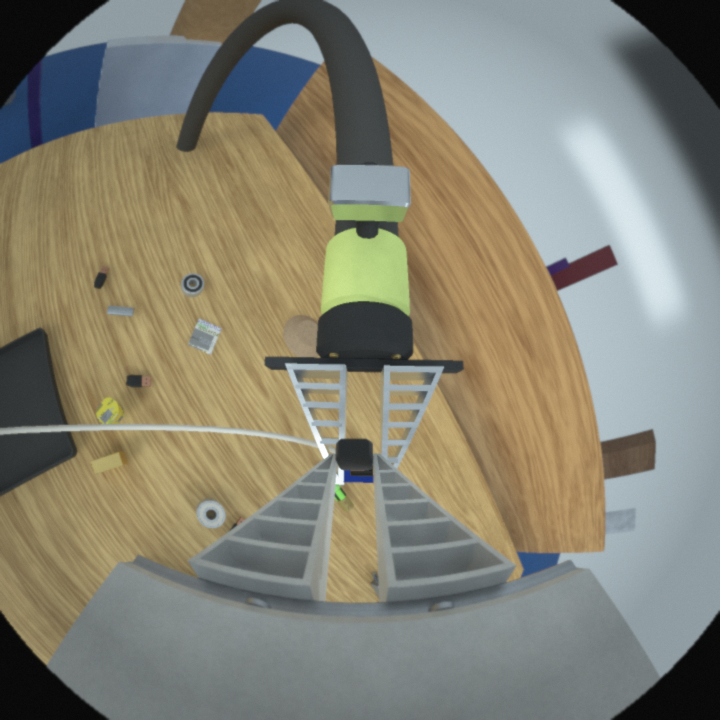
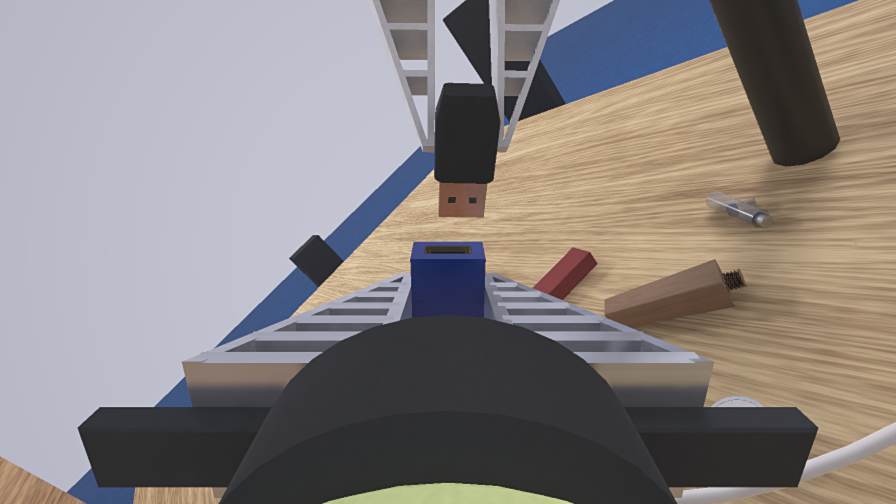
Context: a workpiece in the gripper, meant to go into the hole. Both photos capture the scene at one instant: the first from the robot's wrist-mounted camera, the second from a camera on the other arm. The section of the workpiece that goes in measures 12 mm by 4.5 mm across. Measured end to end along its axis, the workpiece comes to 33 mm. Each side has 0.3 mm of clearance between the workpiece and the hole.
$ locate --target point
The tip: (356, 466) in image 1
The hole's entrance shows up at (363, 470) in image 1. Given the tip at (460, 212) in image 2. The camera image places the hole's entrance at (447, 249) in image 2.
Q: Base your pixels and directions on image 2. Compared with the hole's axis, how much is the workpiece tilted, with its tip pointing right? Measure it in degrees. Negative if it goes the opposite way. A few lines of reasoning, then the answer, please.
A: Tip at (460, 212)
30 mm back along its center line: (468, 104)
If it were straight, that would be at (462, 93)
The difference has a component of 5.3 px right
At about 4.33 px/mm, that's 5.3 / 4.33 = 1.2 mm
Its back end leans asin(1.2 / 30) = 2° that way, so its tip points left
Answer: -2

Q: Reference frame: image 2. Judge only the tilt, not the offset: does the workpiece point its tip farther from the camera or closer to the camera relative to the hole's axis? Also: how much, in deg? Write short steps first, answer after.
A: If it were straight, the workpiece would be seen about 72° from end-on
It's seen about 53° from end-on
Its back end leans 72 - 53 = 19° closer to the camera, so its tip points farther from the camera
Answer: farther, 19°

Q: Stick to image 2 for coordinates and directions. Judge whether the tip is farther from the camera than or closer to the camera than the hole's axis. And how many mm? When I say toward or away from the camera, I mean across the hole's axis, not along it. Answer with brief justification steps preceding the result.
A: Tip at (460, 212), hole at (447, 249)
Gap along the axis ≈ 12.2 mm
Pushed straight in, it lands at (460, 255)
Its miss has a component of 5.1 px closer to the camera
Scale that way ≈ 1.39 px/mm
Offset = 5.1 / 1.39 = 3.7 mm
Answer: closer, 3.7 mm

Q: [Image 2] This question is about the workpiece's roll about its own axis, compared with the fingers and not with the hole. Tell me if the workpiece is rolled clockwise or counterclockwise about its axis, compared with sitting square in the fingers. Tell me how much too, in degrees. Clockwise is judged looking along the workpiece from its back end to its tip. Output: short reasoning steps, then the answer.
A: Across its tip, its midline runs from (438, 212) to (483, 213)
Square in the fingers, that would run from (438, 212) to (483, 213)
So it's rolled about 0°
Answer: 0°

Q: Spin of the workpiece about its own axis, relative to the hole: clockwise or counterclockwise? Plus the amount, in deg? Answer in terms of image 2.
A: counterclockwise, 1°
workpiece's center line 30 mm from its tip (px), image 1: (354, 449)
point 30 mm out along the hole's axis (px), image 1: (364, 479)
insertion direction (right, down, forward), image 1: [-0.01, 0.27, 0.96]
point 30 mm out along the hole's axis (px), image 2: (447, 142)
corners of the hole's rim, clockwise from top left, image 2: (426, 246), (469, 246), (470, 253), (425, 253)
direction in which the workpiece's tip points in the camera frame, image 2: [-0.04, 0.75, 0.66]
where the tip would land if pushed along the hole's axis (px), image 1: (356, 463)

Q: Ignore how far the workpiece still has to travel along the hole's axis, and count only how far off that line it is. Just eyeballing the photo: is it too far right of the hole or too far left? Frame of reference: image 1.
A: It's too far left.

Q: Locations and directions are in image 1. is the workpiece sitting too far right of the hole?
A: no
